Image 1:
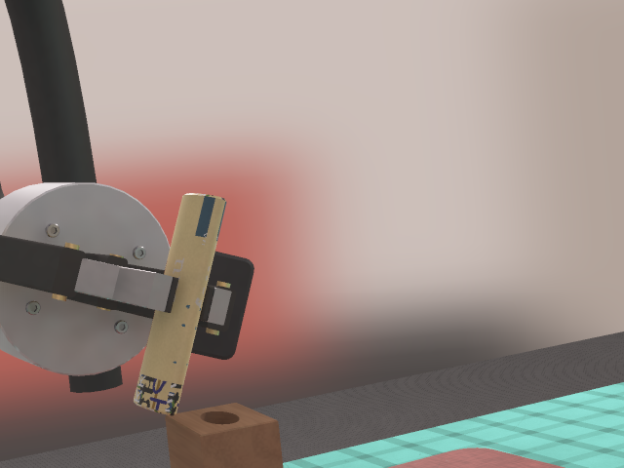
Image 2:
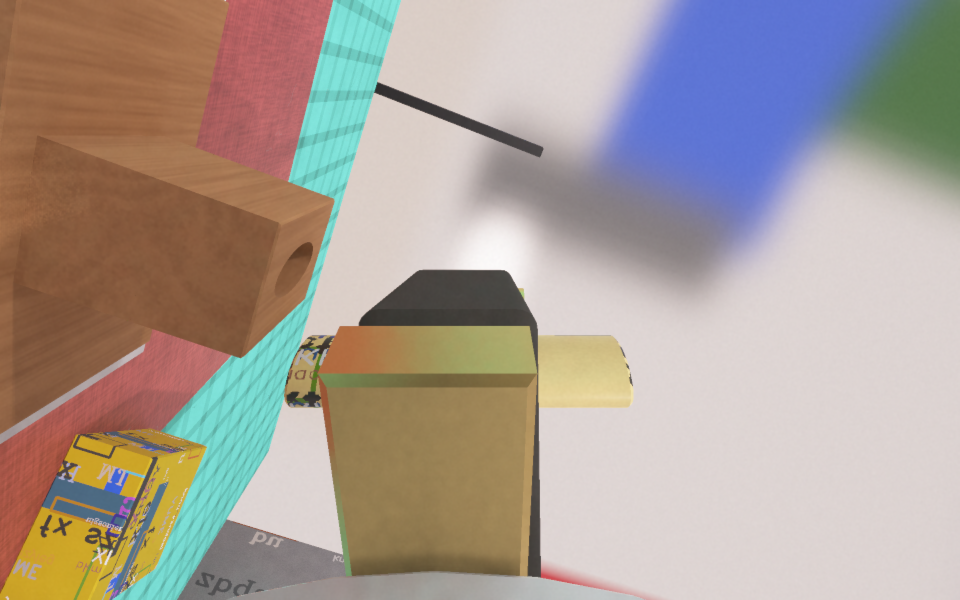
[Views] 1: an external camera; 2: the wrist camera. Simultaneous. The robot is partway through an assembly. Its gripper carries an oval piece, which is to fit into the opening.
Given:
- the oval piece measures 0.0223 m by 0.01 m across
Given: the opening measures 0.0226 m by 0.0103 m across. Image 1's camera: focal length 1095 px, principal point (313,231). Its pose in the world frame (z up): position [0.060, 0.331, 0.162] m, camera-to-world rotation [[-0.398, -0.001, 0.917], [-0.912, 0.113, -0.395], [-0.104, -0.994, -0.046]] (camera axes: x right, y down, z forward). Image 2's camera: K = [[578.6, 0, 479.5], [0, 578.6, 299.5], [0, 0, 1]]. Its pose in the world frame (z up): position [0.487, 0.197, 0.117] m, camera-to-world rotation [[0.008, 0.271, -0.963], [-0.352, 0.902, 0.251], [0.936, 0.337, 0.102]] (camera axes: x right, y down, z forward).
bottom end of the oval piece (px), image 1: (154,409)
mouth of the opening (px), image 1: (219,417)
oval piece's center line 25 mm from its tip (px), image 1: (173,326)
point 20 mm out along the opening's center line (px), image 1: (212,352)
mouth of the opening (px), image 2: (295,268)
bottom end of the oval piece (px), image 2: (300,369)
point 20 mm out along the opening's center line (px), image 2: (394,303)
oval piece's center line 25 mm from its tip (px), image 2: (423,369)
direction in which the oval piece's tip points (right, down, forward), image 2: [-1.00, 0.00, 0.00]
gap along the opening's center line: 6.4 mm
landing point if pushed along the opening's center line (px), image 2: (269,359)
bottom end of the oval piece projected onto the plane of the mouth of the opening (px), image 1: (156,430)
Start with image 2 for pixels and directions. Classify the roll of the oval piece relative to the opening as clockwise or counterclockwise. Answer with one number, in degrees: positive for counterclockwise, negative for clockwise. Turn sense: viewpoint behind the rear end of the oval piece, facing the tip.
10
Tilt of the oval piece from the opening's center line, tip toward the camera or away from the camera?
away
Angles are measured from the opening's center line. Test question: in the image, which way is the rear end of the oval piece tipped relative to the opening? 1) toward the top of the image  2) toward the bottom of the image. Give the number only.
1
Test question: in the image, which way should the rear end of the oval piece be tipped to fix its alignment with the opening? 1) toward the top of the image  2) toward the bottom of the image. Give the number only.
2
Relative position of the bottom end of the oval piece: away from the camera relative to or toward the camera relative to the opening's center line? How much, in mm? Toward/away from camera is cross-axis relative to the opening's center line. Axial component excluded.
8.5 mm away
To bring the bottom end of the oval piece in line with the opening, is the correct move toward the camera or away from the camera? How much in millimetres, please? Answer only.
8.5 mm toward
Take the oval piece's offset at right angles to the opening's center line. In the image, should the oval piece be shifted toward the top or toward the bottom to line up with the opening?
Toward the top
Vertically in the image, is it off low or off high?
Low
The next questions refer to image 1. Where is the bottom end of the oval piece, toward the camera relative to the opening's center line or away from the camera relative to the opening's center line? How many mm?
6.3 mm toward
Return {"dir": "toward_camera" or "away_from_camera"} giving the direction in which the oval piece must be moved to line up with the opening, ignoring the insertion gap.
{"dir": "away_from_camera"}
